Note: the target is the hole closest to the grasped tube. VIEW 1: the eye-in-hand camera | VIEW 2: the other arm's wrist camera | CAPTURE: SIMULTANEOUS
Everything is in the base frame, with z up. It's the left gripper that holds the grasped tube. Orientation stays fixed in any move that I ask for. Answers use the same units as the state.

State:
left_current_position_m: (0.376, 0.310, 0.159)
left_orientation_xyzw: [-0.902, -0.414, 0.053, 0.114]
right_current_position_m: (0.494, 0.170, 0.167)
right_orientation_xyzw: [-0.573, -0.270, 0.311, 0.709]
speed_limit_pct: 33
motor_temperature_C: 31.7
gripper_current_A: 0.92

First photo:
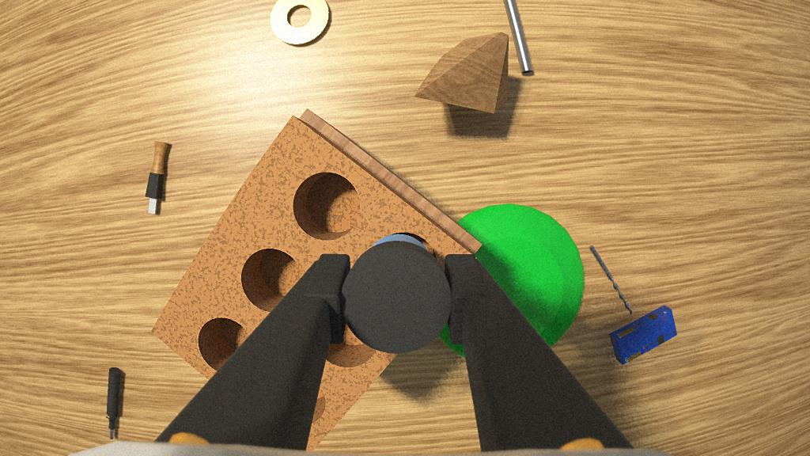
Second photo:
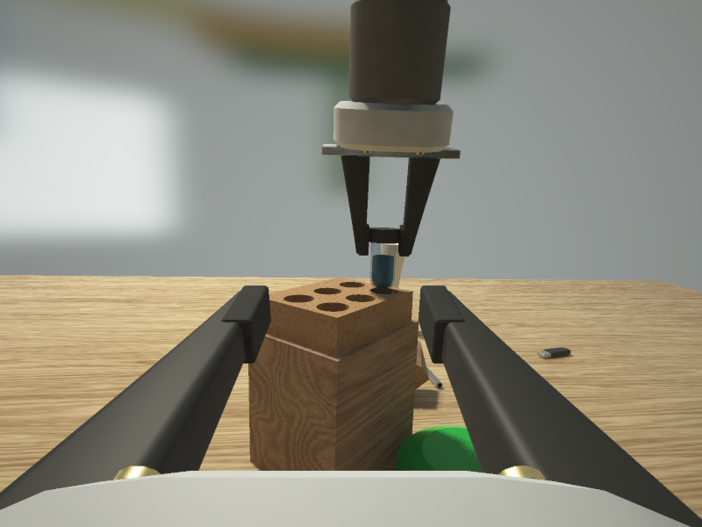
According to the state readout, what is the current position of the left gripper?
(0.376, 0.310, 0.159)
